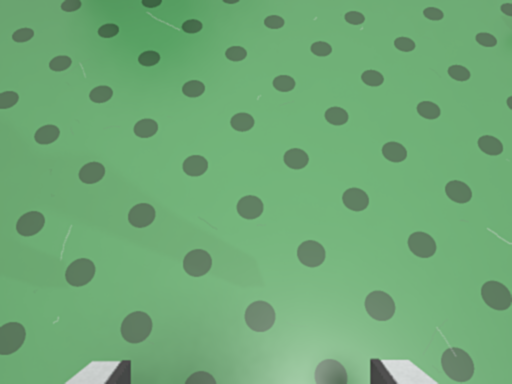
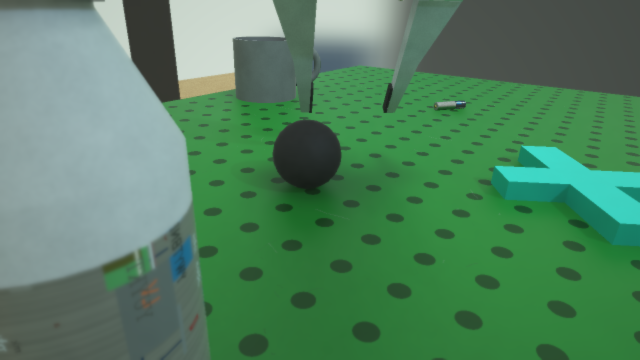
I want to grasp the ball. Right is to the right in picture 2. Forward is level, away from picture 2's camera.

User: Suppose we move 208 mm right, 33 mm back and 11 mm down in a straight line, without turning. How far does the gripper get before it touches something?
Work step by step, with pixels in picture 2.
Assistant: Path of the gripper's tip: (347, 110) to (623, 141)
Height above the table: 41 mm to 30 mm
Nothing is in the way.
Answer: All the way
